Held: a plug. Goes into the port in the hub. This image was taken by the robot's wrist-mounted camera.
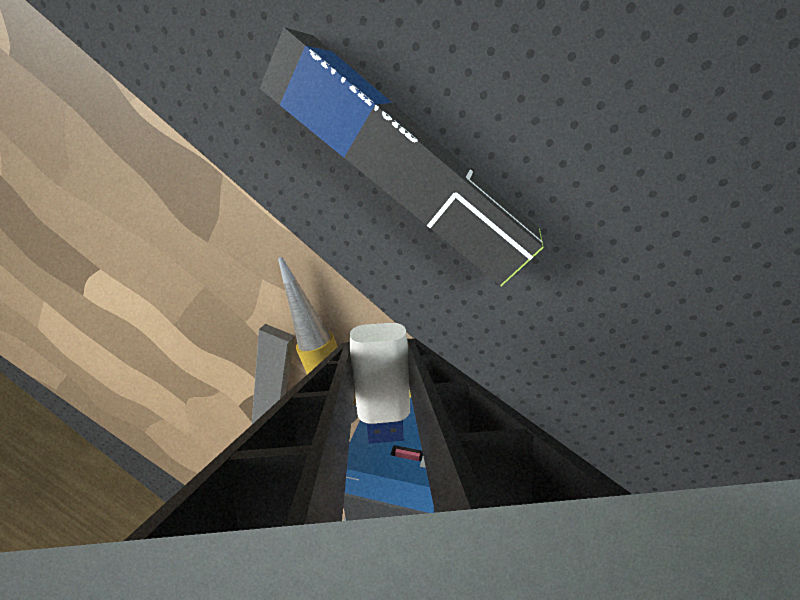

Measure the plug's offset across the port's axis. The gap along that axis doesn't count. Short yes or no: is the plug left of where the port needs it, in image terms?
Yes

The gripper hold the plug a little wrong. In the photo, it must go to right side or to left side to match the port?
Right side

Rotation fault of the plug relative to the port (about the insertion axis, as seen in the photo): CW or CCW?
CCW

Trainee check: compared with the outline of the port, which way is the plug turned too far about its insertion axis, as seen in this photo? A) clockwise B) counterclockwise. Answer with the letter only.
B

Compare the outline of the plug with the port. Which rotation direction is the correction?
Clockwise

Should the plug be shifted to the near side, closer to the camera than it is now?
No

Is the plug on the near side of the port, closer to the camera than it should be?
Yes

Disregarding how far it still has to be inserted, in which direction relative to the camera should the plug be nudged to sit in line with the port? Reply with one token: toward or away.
away
